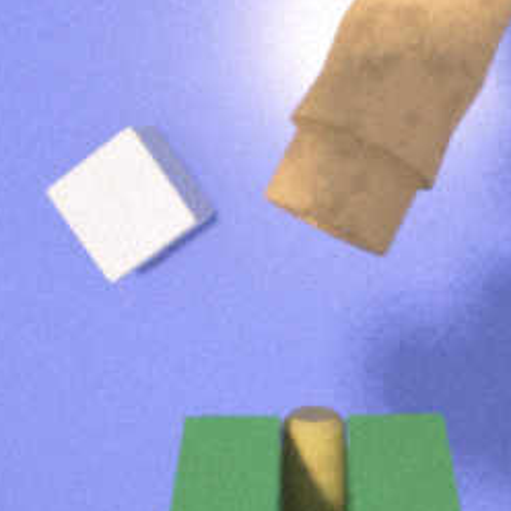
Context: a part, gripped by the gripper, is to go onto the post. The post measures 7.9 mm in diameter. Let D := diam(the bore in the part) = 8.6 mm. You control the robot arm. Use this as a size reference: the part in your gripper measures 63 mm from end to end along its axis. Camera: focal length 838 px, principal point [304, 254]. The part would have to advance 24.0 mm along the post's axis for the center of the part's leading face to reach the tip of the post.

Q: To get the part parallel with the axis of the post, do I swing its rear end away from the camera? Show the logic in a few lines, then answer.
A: If it were straight, the part would be seen about 82° from end-on
It's seen about 94° from end-on
Its rear end leans 94 - 82 = 12° away from the camera, so its leading end points towards the camera
=> no

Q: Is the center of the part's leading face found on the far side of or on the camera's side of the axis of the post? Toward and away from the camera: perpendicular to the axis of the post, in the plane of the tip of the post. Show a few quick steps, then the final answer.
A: Leading end at [323, 227], post at [313, 413]
Gap along the axis ≈ 24.0 mm
Pushed straight on, it lands at [325, 439]
Its miss has a component of 26.2 px towards the camera
Scale that way ≈ 3.25 px/mm
Offset = 26.2 / 3.25 = 8.1 mm
=> camera's side

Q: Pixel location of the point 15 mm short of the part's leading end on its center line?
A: [386, 102]

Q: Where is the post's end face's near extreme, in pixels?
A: [313, 422]

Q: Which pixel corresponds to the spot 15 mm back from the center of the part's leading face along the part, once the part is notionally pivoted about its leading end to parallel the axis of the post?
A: [322, 83]
